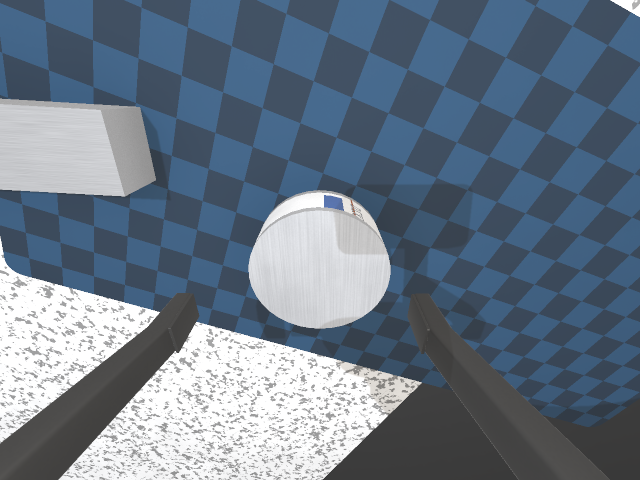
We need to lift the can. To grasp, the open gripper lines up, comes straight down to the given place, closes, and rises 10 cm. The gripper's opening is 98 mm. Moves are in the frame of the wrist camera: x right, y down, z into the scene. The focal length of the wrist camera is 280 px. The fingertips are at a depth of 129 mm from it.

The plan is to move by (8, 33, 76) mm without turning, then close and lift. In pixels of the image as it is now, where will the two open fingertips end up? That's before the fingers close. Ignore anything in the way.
(253, 326) and (387, 326)

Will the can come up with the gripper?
No

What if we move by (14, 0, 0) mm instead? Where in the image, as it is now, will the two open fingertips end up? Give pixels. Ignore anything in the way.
(227, 304) and (440, 305)

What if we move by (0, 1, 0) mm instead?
(196, 305) and (409, 306)

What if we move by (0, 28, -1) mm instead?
(196, 364) and (409, 365)

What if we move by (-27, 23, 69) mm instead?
(201, 314) and (339, 314)
